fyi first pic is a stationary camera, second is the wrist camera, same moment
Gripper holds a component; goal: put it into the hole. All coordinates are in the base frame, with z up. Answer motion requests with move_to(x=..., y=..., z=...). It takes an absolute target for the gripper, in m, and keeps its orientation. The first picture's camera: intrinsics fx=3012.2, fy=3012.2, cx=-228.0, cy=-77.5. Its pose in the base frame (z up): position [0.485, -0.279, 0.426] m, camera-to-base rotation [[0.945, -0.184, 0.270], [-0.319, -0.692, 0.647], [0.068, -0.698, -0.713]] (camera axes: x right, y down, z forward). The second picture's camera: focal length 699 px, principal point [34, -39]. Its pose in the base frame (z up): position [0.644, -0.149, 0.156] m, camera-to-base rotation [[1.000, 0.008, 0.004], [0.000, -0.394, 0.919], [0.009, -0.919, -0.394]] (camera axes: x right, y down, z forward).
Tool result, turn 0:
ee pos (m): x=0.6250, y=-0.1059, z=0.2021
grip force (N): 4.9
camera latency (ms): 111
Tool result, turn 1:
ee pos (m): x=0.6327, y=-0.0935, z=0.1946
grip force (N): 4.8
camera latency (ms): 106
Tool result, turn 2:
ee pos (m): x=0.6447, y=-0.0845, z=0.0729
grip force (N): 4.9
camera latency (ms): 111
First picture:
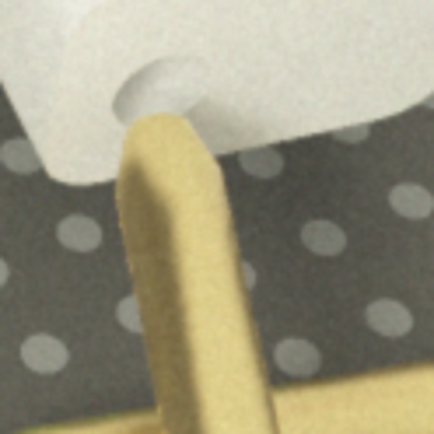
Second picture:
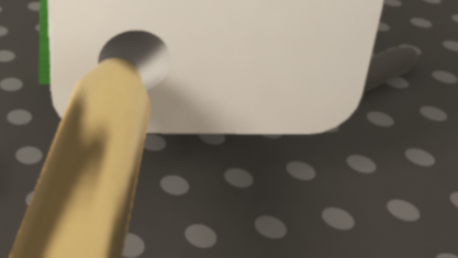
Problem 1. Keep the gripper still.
move_to(x=0.6447, y=-0.0845, z=0.0729)
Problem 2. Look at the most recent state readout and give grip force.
4.9 N
